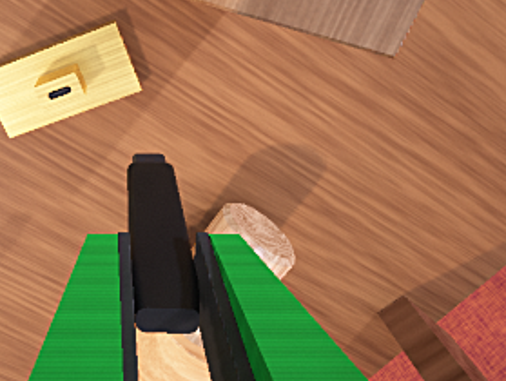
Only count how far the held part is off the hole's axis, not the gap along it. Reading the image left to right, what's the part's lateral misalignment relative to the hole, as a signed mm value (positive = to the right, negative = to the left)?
+27 mm
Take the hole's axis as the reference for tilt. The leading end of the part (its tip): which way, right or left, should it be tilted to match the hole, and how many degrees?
Left, 2°
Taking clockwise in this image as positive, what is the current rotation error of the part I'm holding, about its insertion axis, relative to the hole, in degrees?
+21°
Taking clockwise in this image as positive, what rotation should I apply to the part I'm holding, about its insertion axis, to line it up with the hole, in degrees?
-21°
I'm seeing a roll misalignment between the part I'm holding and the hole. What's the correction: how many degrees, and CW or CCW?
21° CCW
